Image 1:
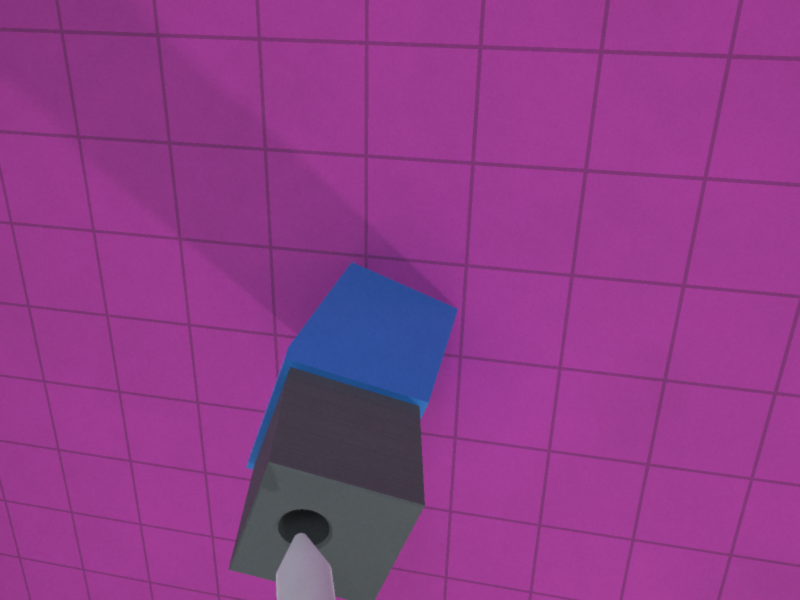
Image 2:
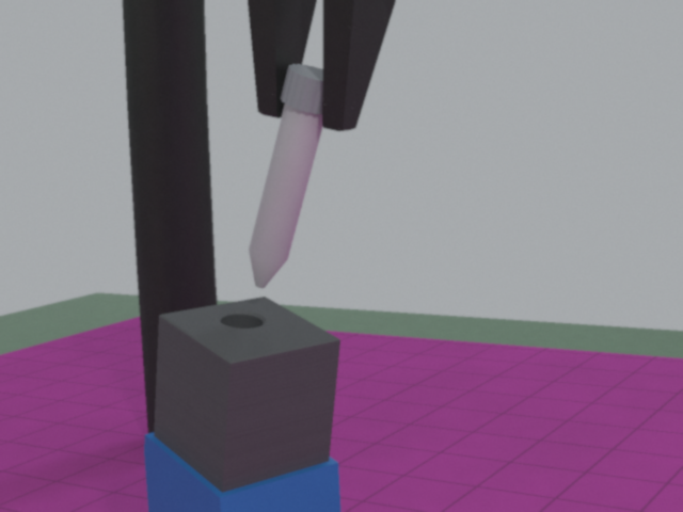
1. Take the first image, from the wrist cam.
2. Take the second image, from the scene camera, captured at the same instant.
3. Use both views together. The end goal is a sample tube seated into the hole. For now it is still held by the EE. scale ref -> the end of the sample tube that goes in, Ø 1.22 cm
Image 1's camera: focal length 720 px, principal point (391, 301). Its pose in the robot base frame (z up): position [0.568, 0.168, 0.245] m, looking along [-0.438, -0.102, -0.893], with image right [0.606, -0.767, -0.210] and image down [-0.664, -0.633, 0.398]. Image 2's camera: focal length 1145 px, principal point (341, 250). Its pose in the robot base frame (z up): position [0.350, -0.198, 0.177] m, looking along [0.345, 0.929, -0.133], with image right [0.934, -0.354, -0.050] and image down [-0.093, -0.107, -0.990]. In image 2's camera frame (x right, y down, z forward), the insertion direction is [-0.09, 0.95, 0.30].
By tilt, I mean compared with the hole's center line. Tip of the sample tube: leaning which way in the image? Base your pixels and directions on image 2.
Left
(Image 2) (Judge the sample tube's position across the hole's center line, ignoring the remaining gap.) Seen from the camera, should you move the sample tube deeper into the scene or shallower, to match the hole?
Shallower
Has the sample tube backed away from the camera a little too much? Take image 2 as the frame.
Yes
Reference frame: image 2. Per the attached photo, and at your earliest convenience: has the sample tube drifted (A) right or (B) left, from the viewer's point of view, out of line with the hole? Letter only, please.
A
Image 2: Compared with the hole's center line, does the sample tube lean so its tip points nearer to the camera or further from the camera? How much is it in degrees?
further, 5°
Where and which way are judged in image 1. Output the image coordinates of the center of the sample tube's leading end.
(300, 538)
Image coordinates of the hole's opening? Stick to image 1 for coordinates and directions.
(303, 530)
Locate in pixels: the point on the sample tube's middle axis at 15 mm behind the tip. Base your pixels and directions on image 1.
(305, 589)
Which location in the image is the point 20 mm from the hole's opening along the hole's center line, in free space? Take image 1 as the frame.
(293, 598)
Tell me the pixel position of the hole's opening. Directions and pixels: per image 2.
(242, 319)
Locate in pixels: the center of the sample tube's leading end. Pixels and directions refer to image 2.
(260, 285)
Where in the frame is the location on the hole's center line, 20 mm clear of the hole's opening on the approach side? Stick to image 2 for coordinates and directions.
(246, 256)
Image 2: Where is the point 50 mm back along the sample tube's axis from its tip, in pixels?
(299, 132)
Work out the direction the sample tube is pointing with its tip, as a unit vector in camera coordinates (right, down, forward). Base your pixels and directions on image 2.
[-0.25, 0.90, 0.36]
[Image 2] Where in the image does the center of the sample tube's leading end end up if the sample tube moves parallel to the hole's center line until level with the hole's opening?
(258, 313)
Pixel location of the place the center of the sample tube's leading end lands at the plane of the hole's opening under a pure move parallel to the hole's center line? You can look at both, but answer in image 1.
(304, 509)
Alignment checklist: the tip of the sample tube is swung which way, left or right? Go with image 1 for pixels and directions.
left
